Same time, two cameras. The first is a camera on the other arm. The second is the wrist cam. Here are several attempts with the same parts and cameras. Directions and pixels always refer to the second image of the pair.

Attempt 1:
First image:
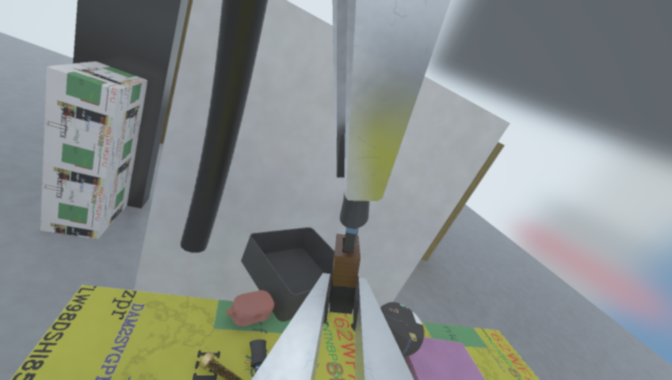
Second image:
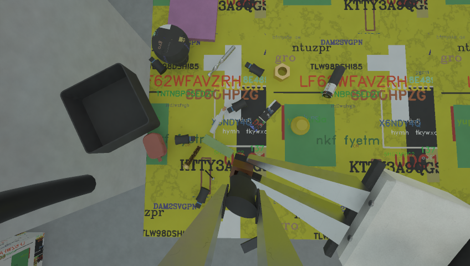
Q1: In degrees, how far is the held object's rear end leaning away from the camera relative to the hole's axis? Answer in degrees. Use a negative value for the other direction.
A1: 0
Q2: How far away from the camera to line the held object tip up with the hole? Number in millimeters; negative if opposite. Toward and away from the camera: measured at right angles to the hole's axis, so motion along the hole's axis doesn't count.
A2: 0.4
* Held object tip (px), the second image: (243, 175)
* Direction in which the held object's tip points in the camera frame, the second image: [0.09, -0.23, 0.97]

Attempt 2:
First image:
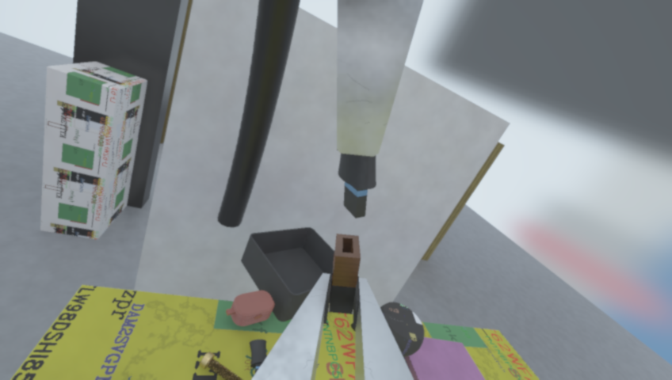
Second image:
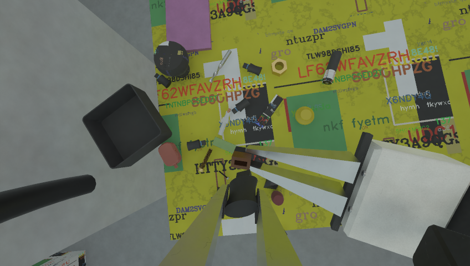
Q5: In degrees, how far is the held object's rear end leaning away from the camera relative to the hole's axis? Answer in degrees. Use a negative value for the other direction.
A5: 3
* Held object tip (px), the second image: (244, 173)
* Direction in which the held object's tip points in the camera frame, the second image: [0.09, -0.30, 0.95]

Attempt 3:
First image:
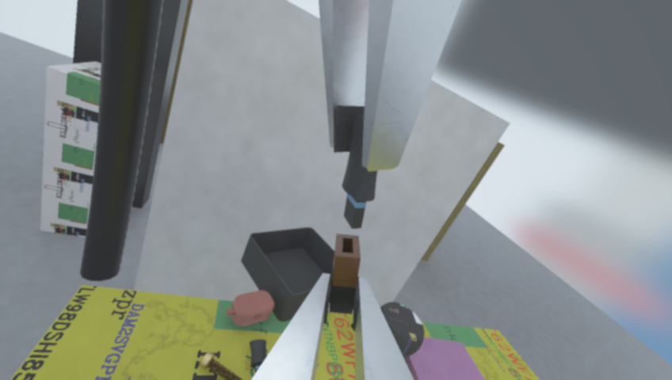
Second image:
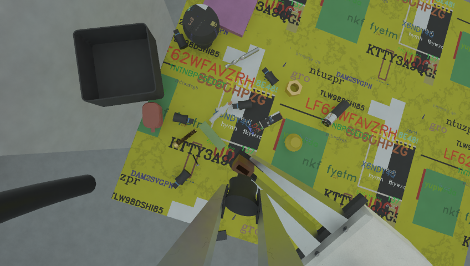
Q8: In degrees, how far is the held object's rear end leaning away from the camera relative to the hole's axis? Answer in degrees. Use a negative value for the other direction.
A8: -3
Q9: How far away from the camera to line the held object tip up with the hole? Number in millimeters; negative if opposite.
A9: -0.6
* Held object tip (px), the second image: (244, 177)
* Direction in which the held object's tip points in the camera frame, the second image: [0.09, -0.17, 0.98]

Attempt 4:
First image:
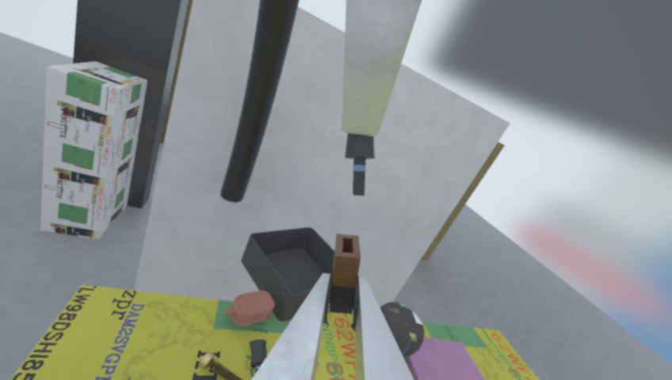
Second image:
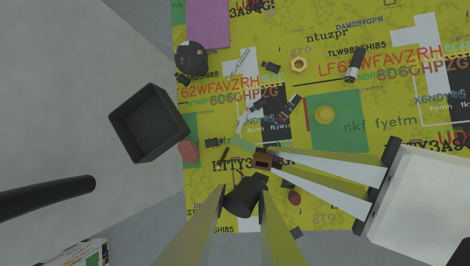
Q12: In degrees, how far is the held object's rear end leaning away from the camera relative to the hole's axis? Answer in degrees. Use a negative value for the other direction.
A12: 4
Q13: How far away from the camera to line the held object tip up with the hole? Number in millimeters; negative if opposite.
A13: 1.3
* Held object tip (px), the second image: (262, 176)
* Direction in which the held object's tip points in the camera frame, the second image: [0.50, -0.25, 0.83]
